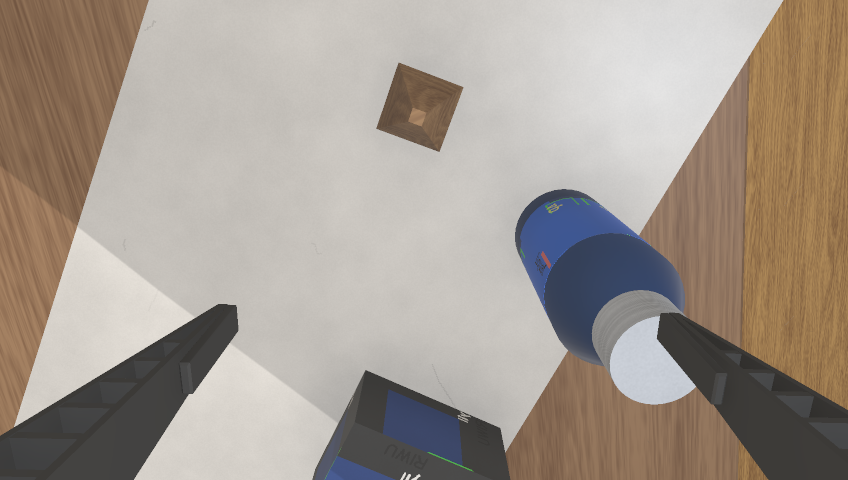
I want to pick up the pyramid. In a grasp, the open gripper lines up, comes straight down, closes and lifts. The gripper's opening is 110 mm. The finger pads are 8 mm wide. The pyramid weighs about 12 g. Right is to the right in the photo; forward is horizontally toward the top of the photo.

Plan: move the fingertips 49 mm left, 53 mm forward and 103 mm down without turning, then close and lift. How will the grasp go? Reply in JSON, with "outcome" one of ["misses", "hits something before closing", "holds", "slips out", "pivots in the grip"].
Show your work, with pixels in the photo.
Open fingertips: (186, 91) and (456, 96)
Their height above the table: 33 mm
Way in: clear.
The fingers overlap it by 15 mm from their tips.
Width at the pads: 13 mm
Once gripped, the pads press on it about 15° from head-on.
Weight: about 12 g
Center of mass: (418, 110), 5 mm horizontally from the middle of where it's gripped
The pads can hold that.
Answer: {"outcome": "holds"}
